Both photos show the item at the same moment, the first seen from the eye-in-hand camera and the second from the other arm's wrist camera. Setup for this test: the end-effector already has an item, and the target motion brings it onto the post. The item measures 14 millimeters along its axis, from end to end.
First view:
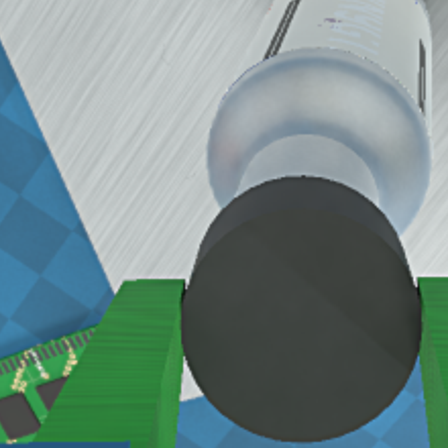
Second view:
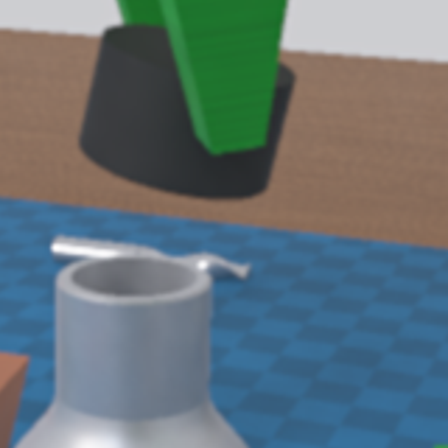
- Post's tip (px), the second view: (134, 276)
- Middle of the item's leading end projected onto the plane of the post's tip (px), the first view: (314, 221)
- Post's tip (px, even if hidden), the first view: (296, 250)
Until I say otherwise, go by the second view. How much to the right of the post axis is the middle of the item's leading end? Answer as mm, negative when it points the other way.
+5
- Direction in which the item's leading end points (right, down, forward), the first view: [-0.01, -0.09, 1.00]
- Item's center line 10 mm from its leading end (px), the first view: (301, 311)
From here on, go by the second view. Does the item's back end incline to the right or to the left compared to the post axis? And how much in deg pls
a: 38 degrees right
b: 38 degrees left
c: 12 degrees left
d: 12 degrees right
d
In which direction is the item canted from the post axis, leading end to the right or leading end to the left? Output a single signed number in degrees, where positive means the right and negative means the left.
-12
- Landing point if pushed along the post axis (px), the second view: (171, 279)
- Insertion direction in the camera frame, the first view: [0.11, -0.27, 0.96]
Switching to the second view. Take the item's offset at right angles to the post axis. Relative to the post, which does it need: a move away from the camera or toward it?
away
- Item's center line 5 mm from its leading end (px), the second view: (182, 126)
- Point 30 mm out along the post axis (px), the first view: (263, 388)
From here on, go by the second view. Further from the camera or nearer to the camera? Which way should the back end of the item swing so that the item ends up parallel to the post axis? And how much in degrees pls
4 degrees further
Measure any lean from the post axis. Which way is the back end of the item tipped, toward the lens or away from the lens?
Toward the lens
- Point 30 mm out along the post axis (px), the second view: (137, 44)
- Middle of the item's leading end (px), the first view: (301, 280)
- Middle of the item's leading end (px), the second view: (173, 163)
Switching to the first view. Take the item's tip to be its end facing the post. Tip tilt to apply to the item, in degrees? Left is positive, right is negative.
-4°
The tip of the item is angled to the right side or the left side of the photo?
It is angled to the left side.
